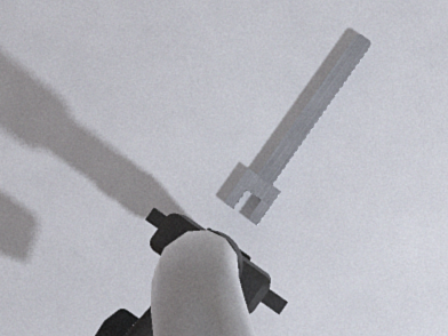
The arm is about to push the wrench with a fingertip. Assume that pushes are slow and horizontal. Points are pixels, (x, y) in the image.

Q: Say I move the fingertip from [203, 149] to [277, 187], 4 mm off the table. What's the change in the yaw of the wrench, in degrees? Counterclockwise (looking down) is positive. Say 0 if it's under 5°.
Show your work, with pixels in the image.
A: In the image, it goes mostly right.
The center of mass is at [297, 134].
The push's line passes below the center of mass.
Pushing right, below the center of mass, turns it counterclockwise.
Answer: 19
